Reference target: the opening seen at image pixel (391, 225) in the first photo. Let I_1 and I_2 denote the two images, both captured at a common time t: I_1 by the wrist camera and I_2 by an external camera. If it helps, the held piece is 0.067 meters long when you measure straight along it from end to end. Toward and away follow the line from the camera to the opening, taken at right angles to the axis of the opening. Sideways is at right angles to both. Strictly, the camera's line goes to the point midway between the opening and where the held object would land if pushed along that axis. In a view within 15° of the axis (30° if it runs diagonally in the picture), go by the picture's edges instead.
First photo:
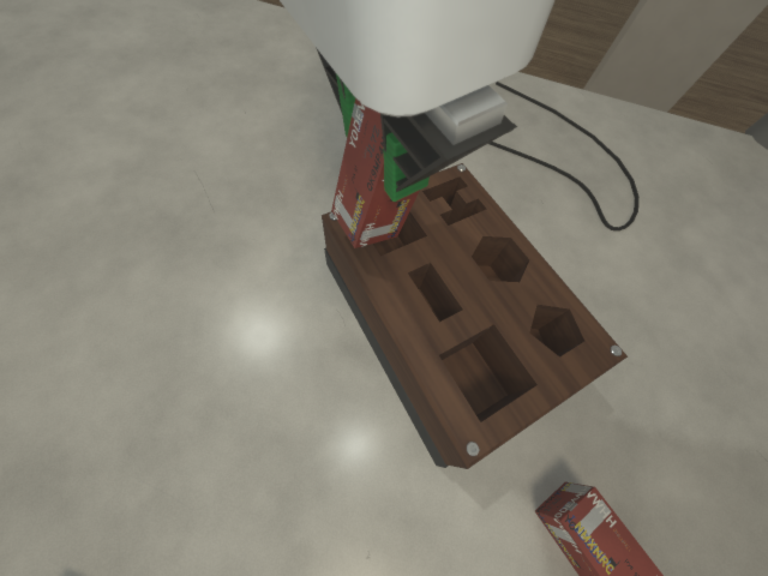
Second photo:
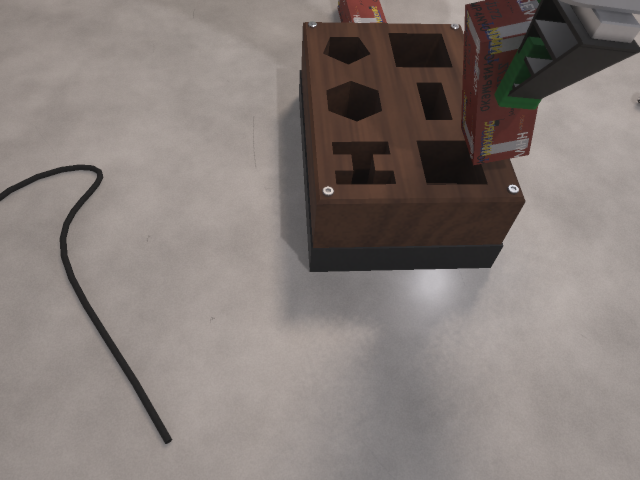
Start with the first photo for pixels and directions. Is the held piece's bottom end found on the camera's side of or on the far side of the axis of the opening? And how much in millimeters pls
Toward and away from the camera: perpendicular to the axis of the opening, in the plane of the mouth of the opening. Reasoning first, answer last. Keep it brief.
The first photo: leading end at (364, 224), opening at (391, 225)
The second photo: leading end at (493, 141), opening at (451, 161)
Let g be the gap along the axis, d the offset away from the first photo's camera, and s the offset to the right in the first photo
s ≈ -14.1 mm
In the first photo it looks -1.5 mm out along the axis: 0.61 g + 0.79 d + 0.05 s = -1.5
In the second photo it looks 15.1 mm out along the axis: 0.73 g - 0.68 d + 0.09 s = 15.1
Solving: g = 12.5 mm, d = -10.7 mm
Final answer: 10.7 mm to the camera's side
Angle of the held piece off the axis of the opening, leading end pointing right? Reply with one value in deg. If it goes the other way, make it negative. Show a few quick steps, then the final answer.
Leading end at (364, 224)
30 mm back along its center line: (381, 176)
If it were straight, that would be at (366, 180)
The difference has a component of 14.0 px right
At about 2.35 px/mm, that's 14.0 / 2.35 = 6.0 mm
Its top leans asin(6.0 / 30) = 12° that way, so its leading end points left
Final answer: -12
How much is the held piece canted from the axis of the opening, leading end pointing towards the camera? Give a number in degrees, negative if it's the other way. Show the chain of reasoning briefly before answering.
Leading end at (364, 224)
30 mm back along its center line: (381, 176)
If it were straight, that would be at (366, 180)
The difference has a component of 7.6 px away from the camera
At about 1.75 px/mm, that's 7.6 / 1.75 = 4.3 mm
Its top leans asin(4.3 / 30) = 8° that way, so its leading end points towards the camera
Final answer: +8
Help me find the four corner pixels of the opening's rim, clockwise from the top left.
(355, 215), (400, 198), (427, 236), (380, 256)
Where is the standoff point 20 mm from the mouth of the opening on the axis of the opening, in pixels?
(395, 201)
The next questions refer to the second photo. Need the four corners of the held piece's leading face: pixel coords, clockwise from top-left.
(460, 127), (513, 117), (528, 155), (473, 165)
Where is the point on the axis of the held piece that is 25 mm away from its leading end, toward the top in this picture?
(498, 100)
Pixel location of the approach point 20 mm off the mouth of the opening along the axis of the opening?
(462, 131)
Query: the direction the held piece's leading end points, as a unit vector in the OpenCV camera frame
[0.19, 0.55, 0.81]
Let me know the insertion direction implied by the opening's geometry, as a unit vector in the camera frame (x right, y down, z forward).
[-0.06, 0.58, 0.81]
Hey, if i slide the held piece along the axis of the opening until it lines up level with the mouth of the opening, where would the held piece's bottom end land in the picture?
(485, 159)
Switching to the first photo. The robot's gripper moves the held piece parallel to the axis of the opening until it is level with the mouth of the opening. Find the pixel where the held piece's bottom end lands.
(363, 238)
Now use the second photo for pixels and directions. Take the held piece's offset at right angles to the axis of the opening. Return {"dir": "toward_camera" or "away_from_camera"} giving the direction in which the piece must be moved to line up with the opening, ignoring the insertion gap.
{"dir": "toward_camera"}
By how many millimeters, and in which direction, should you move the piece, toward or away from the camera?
9.2 mm toward the camera
